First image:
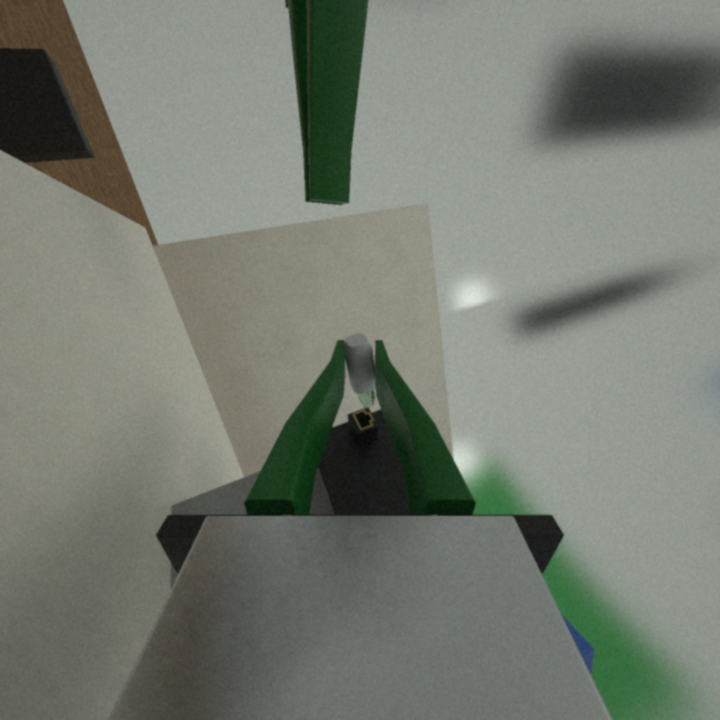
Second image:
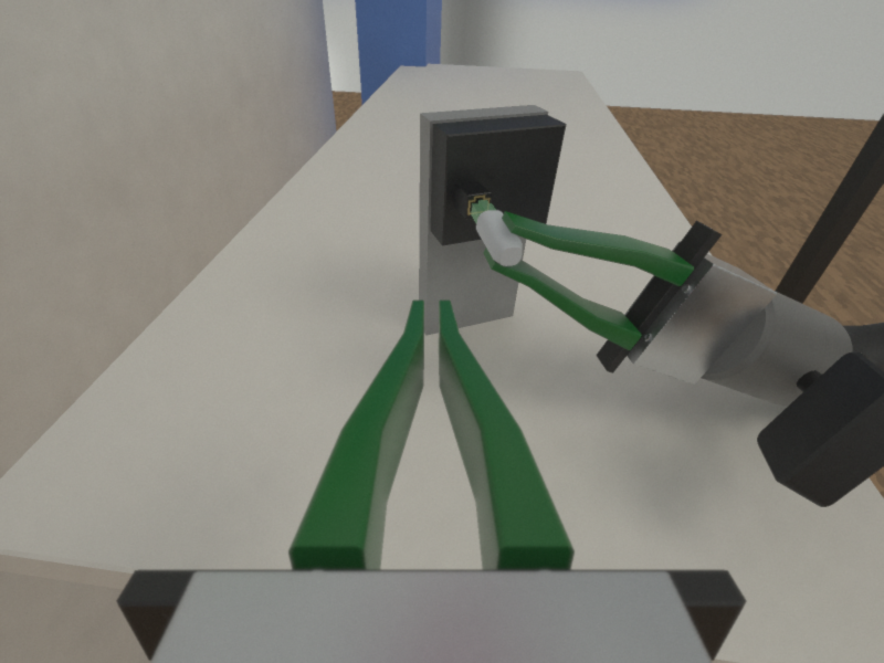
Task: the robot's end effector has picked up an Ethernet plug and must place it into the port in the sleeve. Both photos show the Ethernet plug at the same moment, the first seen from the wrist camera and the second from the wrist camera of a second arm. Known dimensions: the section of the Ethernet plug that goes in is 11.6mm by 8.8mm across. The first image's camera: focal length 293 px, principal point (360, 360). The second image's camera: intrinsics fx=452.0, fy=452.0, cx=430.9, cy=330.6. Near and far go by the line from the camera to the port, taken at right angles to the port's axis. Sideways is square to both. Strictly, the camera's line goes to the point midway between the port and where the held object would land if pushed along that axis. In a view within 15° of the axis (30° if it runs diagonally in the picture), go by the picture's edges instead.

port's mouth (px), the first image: (362, 419)
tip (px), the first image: (366, 401)
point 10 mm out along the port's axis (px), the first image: (362, 410)
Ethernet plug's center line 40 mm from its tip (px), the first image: (358, 353)
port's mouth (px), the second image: (478, 206)
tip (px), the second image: (481, 208)
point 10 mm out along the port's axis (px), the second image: (485, 213)
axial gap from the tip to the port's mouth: 11.9 mm
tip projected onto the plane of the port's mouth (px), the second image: (472, 200)
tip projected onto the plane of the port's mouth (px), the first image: (365, 412)

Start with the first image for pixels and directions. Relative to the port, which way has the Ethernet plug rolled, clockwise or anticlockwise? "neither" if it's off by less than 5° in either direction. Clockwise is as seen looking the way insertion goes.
neither

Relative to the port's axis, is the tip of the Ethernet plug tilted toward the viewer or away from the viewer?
toward

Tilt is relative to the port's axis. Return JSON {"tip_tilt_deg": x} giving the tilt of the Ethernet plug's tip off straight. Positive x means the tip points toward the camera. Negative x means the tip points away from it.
{"tip_tilt_deg": 4.7}

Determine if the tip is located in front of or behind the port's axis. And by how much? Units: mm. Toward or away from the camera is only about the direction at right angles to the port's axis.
behind, 5.8 mm

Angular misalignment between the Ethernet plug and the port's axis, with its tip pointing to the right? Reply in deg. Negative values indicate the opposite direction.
6.9

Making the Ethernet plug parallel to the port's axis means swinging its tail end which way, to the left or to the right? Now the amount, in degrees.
right, 6.9°

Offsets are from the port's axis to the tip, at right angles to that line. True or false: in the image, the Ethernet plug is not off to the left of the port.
True

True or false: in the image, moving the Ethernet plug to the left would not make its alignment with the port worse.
True

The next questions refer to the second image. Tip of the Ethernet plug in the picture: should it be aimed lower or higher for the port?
lower

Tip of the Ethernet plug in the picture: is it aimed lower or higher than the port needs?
higher
